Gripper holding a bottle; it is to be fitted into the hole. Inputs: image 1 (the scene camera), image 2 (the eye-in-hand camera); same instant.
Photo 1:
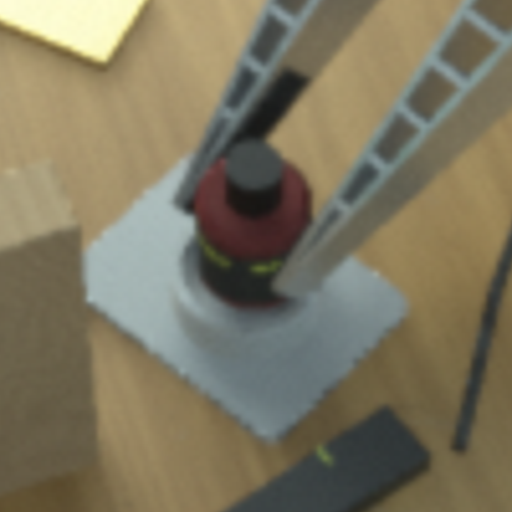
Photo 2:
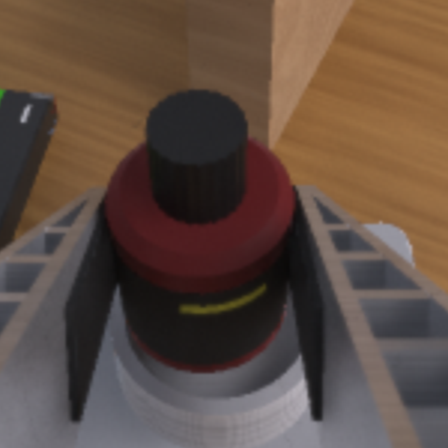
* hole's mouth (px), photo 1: (246, 265)
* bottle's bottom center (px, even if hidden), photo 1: (253, 266)
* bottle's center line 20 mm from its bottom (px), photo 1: (253, 218)
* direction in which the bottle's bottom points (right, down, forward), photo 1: [0.04, 0.48, 0.87]
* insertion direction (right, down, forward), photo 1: [0.04, 0.48, 0.87]
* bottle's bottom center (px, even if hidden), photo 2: (204, 303)
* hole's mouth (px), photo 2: (217, 309)
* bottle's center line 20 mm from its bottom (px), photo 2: (201, 227)
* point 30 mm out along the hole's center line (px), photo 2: (214, 191)
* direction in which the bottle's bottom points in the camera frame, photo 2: [0.02, 0.70, 0.72]
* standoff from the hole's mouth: 1.9 mm
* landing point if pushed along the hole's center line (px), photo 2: (205, 310)
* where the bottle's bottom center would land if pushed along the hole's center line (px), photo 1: (253, 271)
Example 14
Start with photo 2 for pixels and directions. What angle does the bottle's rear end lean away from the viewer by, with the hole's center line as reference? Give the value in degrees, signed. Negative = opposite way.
0
